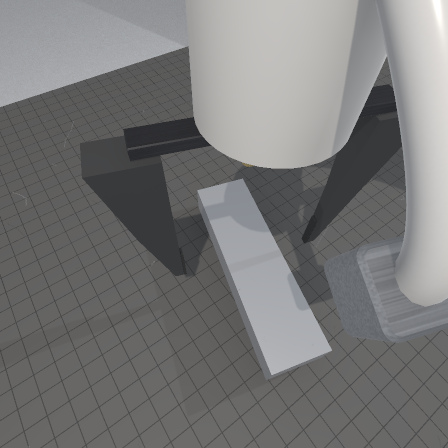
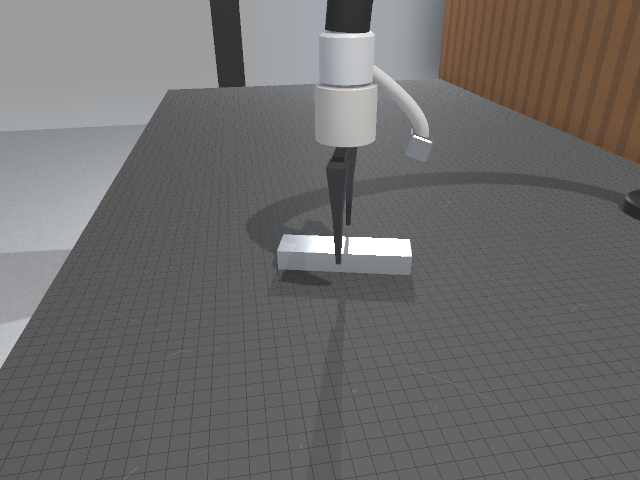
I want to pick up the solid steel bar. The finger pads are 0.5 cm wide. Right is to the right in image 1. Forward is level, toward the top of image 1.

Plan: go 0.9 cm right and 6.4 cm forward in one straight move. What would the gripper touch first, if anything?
Nothing
